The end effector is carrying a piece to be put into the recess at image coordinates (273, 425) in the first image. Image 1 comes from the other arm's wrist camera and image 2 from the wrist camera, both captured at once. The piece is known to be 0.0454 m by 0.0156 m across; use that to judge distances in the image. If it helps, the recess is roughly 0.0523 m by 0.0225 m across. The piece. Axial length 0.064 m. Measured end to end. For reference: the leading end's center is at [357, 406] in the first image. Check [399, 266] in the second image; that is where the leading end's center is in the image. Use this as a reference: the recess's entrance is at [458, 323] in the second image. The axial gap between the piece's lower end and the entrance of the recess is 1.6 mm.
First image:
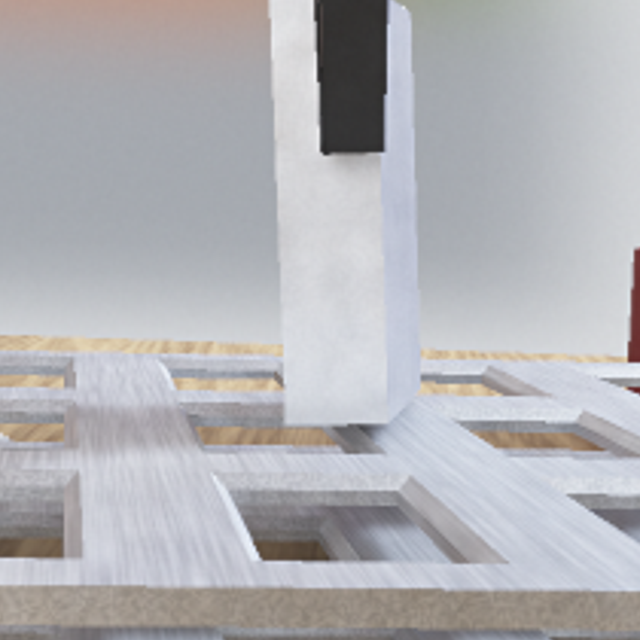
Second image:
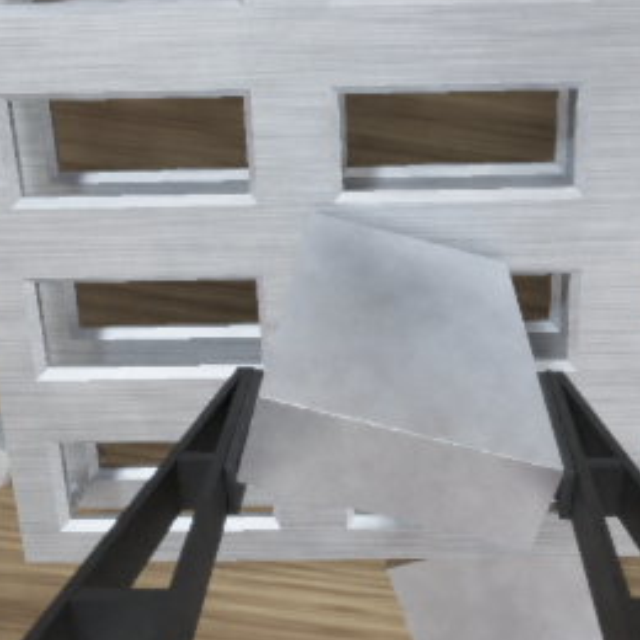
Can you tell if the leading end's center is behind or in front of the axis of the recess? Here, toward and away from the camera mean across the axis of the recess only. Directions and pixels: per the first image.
behind
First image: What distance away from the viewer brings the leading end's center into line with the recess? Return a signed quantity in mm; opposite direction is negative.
-15
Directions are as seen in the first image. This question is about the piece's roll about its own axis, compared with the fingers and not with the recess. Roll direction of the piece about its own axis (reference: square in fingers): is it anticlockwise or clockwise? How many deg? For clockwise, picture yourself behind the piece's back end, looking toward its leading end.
16° clockwise
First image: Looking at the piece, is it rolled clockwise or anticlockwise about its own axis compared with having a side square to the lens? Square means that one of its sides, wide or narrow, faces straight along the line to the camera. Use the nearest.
clockwise
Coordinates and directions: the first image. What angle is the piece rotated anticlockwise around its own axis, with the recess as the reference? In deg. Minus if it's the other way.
-17
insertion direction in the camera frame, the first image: [-0.03, 0.99, 0.14]
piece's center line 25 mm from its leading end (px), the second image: [399, 327]
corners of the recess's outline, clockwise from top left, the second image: [345, 280], [572, 276], [568, 364], [348, 368]
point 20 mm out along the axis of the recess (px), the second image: [466, 369]
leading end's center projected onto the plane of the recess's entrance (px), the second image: [399, 264]
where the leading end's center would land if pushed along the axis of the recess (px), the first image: [357, 416]
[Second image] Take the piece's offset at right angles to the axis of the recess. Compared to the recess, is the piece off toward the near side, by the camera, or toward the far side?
Toward the near side, 16 mm.
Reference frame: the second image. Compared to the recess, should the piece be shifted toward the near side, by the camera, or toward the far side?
Toward the far side, 16 mm.
